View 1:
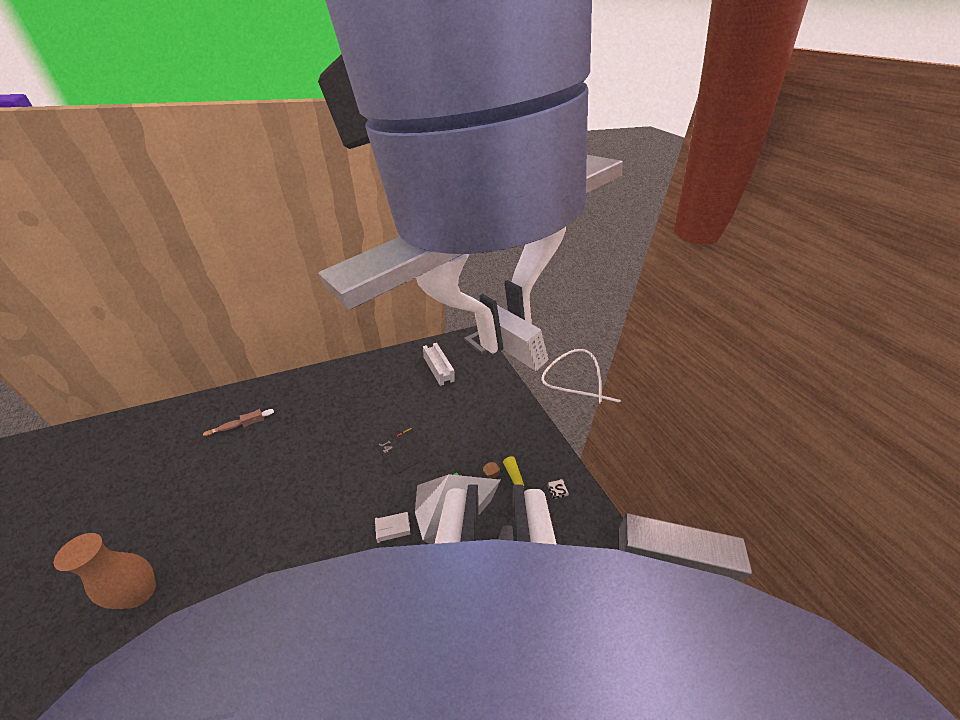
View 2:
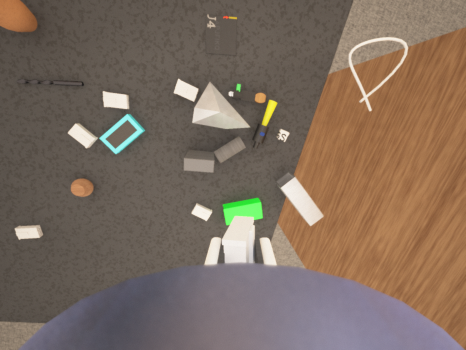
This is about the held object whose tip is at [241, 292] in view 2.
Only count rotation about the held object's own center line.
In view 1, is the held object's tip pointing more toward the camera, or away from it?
toward
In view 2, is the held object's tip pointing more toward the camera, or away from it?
away
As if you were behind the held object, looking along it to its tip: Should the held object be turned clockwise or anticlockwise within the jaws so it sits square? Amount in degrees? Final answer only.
11° anticlockwise
